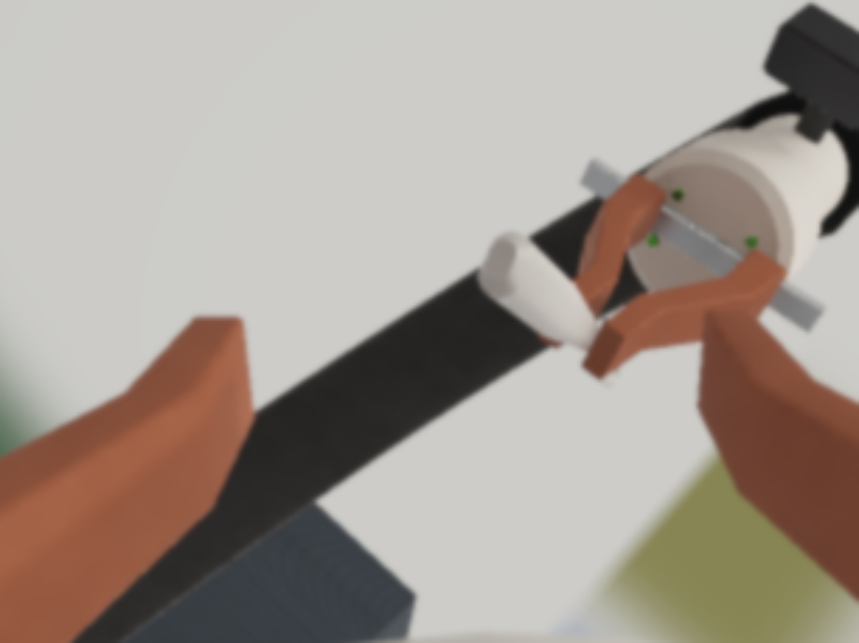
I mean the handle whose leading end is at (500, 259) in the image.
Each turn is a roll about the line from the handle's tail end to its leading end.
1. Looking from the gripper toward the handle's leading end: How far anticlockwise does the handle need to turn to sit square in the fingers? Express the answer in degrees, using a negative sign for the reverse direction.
13
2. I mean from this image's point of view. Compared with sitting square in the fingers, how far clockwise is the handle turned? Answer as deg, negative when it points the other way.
-13
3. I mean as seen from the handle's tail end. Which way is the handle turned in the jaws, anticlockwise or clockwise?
Clockwise
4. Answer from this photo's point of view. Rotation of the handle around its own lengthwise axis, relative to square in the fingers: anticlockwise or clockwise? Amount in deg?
Anticlockwise, 13 degrees
